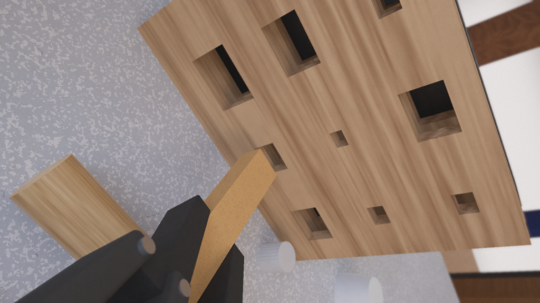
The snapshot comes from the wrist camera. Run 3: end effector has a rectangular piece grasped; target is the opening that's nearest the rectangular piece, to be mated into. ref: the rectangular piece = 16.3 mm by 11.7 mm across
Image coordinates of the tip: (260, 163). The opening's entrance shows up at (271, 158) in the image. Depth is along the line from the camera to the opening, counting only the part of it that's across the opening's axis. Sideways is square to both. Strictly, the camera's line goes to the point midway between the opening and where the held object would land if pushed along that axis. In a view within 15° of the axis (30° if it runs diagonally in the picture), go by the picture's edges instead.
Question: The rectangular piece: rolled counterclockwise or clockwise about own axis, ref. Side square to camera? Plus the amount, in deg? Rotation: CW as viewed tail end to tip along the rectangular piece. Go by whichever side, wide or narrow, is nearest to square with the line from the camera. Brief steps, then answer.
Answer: Across its tip, its midline runs from (252, 151) to (267, 175)
Square to the camera, that would run from (247, 155) to (272, 172)
So it's rolled about 29° clockwise
=> 29° clockwise

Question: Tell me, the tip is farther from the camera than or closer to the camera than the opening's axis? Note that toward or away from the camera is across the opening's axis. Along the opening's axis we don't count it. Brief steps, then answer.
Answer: Tip at (260, 163), opening at (271, 158)
Gap along the axis ≈ 10.0 mm
Pushed straight in, it lands at (267, 152)
Its miss has a component of 2.7 px closer to the camera
Scale that way ≈ 1.42 px/mm
Offset = 2.7 / 1.42 = 1.9 mm
=> Closer
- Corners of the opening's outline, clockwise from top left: (254, 148), (272, 142), (288, 168), (269, 173)
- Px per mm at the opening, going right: 1.9
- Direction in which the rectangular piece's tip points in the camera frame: [0.38, -0.54, 0.75]
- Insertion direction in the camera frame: [0.38, -0.54, 0.75]
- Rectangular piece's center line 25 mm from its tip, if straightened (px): (237, 196)
